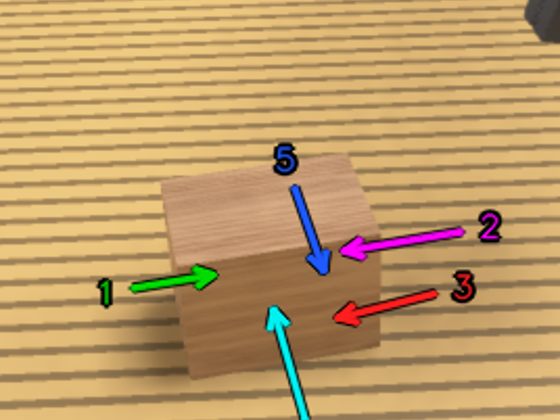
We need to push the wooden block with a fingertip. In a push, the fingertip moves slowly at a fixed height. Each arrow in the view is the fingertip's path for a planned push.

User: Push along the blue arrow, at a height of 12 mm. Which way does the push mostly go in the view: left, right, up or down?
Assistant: down

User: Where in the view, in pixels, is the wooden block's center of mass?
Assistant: [270, 264]

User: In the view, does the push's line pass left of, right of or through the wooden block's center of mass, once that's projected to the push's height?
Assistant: Right of it

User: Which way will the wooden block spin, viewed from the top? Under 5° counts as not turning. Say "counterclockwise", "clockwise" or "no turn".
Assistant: clockwise
